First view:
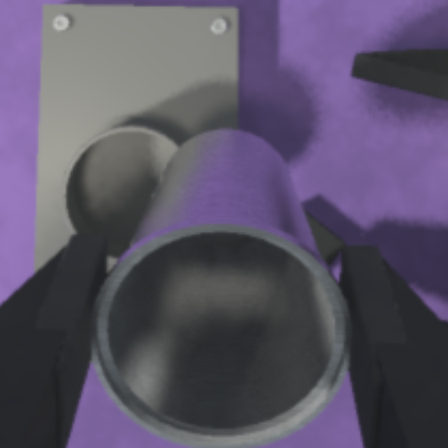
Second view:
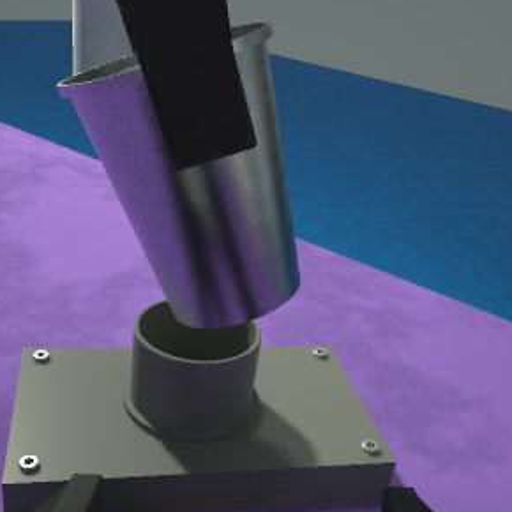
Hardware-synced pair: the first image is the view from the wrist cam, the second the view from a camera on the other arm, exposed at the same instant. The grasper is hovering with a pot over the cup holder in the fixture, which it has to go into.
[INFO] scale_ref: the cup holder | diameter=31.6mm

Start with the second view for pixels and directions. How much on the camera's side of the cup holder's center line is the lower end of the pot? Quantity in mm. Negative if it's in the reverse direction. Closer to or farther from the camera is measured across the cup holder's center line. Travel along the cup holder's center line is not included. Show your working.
Tip at [236, 293], cup holder at [198, 327]
Gap along the axis ≈ 22.4 mm
Pushed straight in, it lands at [225, 375]
Its miss has a component of 45.0 px closer to the camera
Scale that way ≈ 2.18 px/mm
Offset = 45.0 / 2.18 = 20.6 mm
Answer: 20.6

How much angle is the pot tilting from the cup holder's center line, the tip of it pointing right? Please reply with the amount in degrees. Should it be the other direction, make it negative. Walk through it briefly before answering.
Tip at [236, 293]
20 mm back along its center line: [211, 210]
If it were straight, that would be at [247, 208]
The difference has a component of 36.1 px left
At about 4.81 px/mm, that's 36.1 / 4.81 = 7.5 mm
Its rear end leans asin(7.5 / 20) = 22° that way, so its tip points right
Answer: 22

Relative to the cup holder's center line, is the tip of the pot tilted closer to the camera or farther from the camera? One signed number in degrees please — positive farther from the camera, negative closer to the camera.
-2
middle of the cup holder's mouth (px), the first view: [129, 194]
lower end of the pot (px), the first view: [226, 190]
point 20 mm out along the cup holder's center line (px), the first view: [127, 204]
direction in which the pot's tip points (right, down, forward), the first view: [0.01, -0.26, 0.97]
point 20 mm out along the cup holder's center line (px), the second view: [205, 259]
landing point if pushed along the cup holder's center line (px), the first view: [217, 180]
